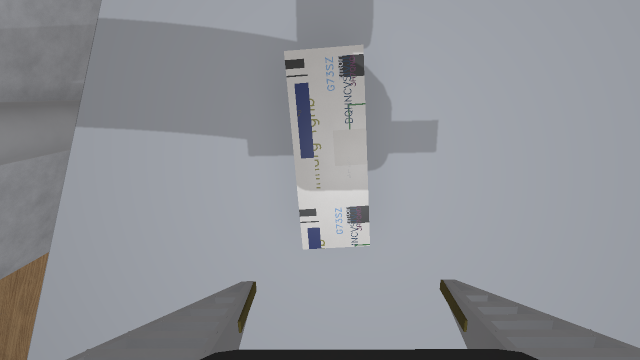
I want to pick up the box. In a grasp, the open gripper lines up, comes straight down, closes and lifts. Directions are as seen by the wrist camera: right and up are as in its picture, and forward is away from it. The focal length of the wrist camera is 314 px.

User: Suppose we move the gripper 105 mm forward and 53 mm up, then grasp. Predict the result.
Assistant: The fingers miss it, and close on air.

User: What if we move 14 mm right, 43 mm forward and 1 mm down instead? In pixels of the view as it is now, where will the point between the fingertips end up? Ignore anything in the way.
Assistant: (367, 257)

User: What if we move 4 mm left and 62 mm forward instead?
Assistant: (331, 248)

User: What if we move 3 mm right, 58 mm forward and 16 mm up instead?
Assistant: (343, 219)

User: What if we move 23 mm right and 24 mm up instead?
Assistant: (412, 217)
